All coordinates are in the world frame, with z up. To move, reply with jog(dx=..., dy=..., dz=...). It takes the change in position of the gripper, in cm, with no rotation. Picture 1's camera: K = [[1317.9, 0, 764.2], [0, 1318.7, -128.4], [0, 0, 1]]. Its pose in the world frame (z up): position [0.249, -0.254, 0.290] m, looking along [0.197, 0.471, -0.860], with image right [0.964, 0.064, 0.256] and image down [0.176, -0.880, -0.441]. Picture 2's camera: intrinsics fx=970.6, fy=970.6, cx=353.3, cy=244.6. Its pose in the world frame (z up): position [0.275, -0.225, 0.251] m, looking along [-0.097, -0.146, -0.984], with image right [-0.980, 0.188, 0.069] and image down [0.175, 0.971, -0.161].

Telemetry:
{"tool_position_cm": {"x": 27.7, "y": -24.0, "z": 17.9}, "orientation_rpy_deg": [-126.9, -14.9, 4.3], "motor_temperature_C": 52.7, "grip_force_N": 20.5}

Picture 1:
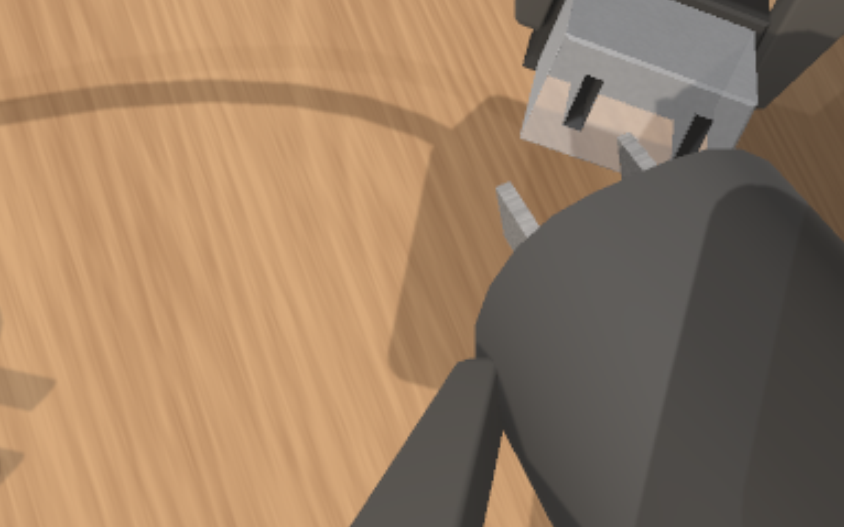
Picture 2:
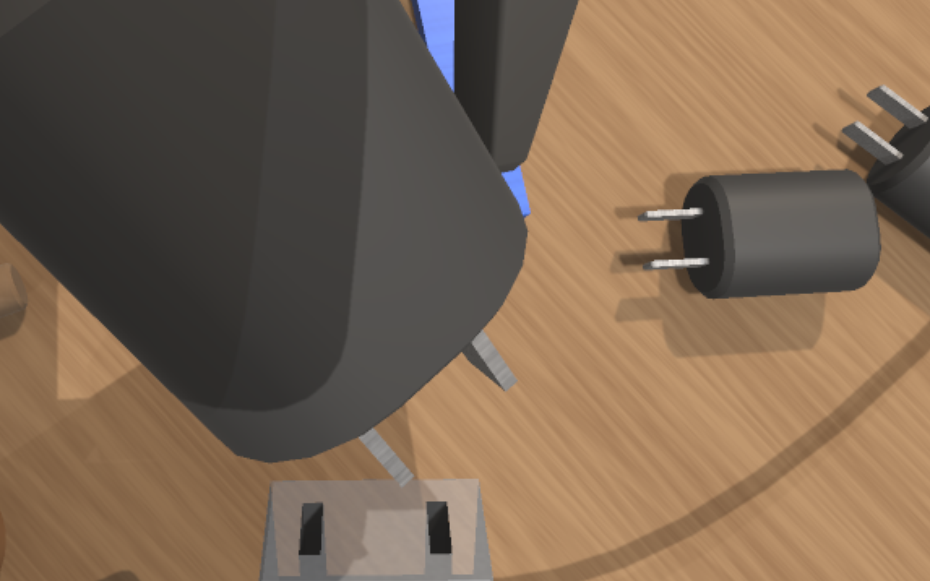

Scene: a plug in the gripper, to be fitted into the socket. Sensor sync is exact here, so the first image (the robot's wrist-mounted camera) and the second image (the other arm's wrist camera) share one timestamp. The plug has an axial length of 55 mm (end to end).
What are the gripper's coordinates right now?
{"x": 27.7, "y": -24.0, "z": 17.9}
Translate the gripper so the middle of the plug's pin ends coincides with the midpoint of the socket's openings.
jog(dx=0.8, dy=0.9, dz=-0.9)
